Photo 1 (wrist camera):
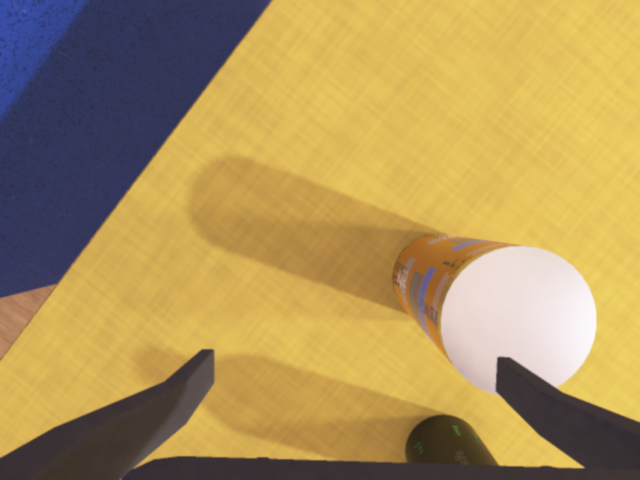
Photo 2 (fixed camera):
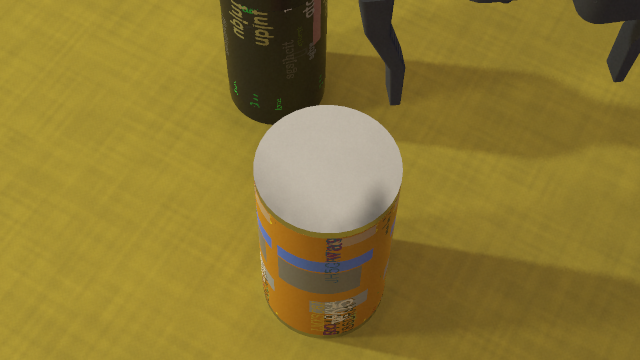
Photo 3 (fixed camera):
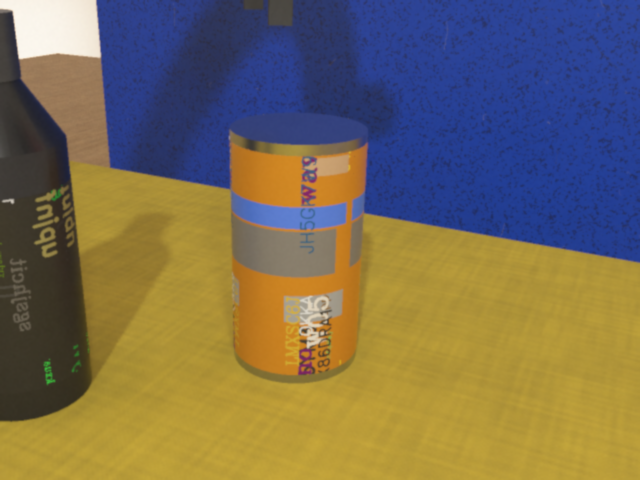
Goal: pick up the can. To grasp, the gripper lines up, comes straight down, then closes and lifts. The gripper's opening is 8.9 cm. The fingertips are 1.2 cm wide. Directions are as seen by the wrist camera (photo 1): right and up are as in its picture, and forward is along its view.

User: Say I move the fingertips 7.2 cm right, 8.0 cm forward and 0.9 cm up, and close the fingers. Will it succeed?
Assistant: Yes

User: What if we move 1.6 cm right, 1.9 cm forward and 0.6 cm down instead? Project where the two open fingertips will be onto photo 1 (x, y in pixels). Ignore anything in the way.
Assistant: (273, 367) and (517, 373)

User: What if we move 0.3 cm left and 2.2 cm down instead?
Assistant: (205, 435) and (487, 443)

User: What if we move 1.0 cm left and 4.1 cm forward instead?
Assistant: (218, 334) and (428, 340)

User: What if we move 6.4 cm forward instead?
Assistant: (250, 323) and (435, 328)

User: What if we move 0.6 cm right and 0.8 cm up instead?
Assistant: (233, 340) and (516, 348)

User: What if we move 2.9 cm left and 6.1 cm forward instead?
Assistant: (189, 324) and (376, 329)

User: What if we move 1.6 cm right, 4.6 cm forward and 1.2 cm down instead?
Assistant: (279, 359) and (484, 365)

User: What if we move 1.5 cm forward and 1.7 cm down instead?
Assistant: (225, 402) and (477, 409)
